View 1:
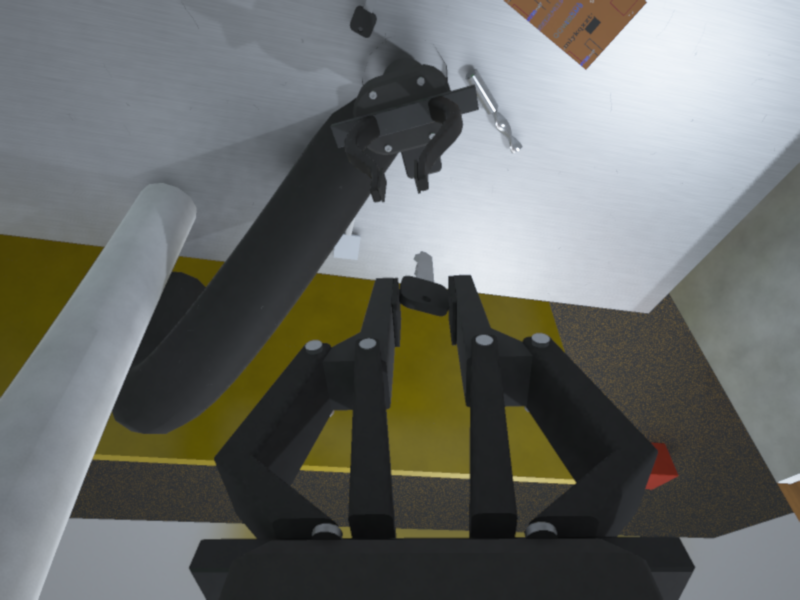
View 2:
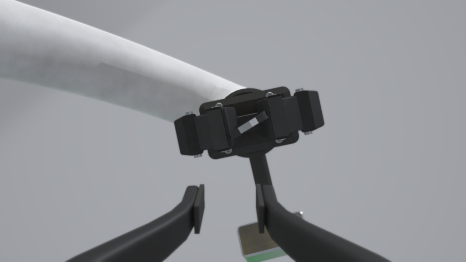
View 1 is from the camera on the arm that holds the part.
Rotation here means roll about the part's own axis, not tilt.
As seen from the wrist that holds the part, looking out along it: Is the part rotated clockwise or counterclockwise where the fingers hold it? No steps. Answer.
clockwise

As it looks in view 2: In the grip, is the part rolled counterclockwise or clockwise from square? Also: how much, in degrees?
counterclockwise, 19.8 degrees

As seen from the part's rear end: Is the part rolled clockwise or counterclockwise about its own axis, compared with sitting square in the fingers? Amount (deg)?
clockwise, 19.8 degrees

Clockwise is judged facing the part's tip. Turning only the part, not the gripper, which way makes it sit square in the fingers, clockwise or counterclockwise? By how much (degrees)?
clockwise, 19.8 degrees
